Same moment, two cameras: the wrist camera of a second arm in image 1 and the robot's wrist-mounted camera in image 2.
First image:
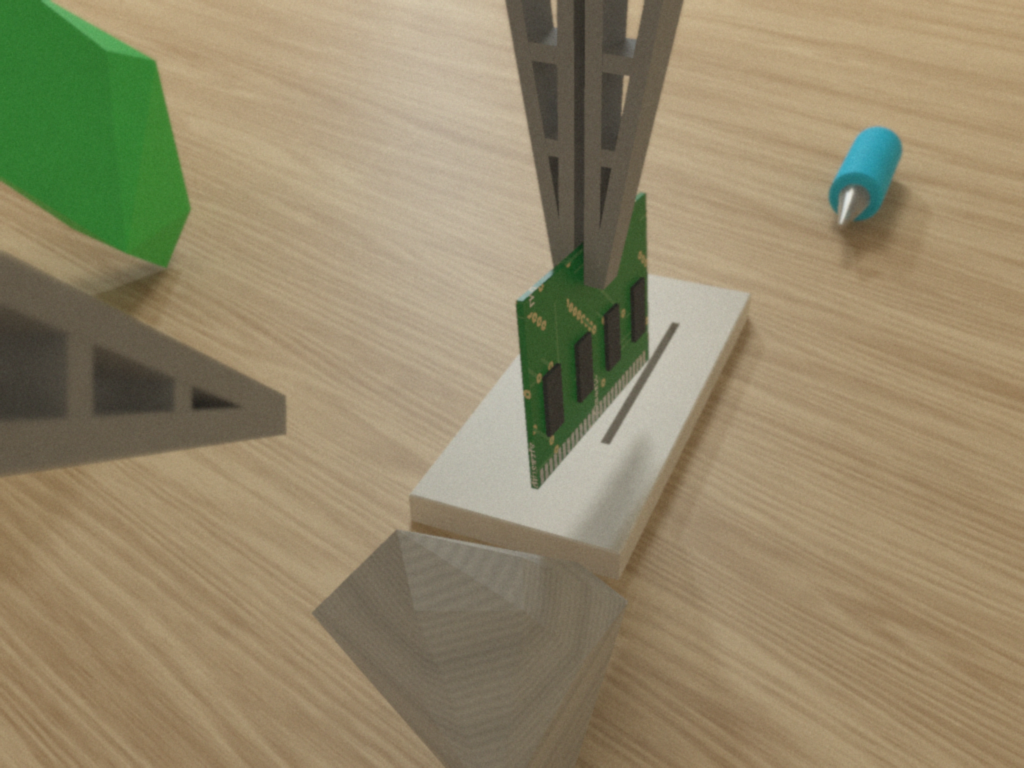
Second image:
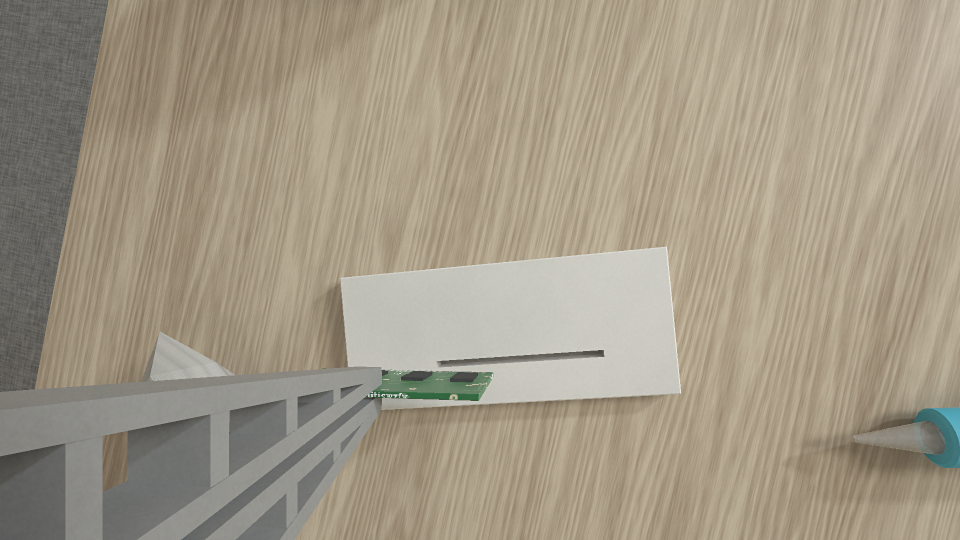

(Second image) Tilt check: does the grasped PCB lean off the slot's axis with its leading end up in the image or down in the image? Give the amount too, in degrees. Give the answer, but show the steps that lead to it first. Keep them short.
Leading end at (407, 372)
20 mm back along its center line: (389, 381)
If it were straight, that would be at (386, 387)
The difference has a component of 6.2 px up in the image
At about 3.47 px/mm, that's 6.2 / 3.47 = 1.8 mm
Its rear end leans asin(1.8 / 20) = 5° that way, so its leading end points down in the image
So: down, 5 deg
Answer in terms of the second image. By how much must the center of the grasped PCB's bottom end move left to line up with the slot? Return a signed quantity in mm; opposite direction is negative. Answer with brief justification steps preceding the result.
Leading end at (407, 372), slot at (518, 359)
Gap along the axis ≈ 12.0 mm
Pushed straight in, it lands at (417, 365)
Its miss has a component of 101.2 px left
Scale that way ≈ 2.82 px/mm
Offset = 101.2 / 2.82 = 35.9 mm
So: -35.9
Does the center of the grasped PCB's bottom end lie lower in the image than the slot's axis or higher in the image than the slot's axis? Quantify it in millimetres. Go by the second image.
lower, 3.2 mm
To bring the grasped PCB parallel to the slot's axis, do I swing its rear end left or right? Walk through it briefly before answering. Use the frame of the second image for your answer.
Leading end at (407, 372)
20 mm back along its center line: (389, 381)
If it were straight, that would be at (386, 387)
The difference has a component of 2.3 px right
At about 3.34 px/mm, that's 2.3 / 3.34 = 0.7 mm
Its rear end leans asin(0.7 / 20) = 2° that way, so its leading end points left
So: left
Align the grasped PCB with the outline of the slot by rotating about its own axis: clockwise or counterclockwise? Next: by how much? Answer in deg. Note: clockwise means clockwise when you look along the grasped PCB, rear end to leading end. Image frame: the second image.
counterclockwise, 5 deg
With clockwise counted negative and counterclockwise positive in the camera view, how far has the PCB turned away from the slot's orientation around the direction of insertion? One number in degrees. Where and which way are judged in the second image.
-5°
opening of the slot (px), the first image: (643, 378)
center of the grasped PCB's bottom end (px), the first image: (595, 418)
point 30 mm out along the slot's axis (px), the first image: (649, 273)
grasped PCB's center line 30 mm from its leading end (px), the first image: (589, 296)
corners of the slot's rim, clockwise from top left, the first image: (671, 322), (680, 323), (609, 444), (600, 442)
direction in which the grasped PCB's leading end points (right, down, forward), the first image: [0.08, 0.86, 0.51]
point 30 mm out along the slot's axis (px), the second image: (511, 378)
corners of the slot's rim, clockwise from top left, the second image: (436, 361), (603, 349), (603, 356), (437, 367)
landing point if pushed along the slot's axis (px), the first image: (593, 461)
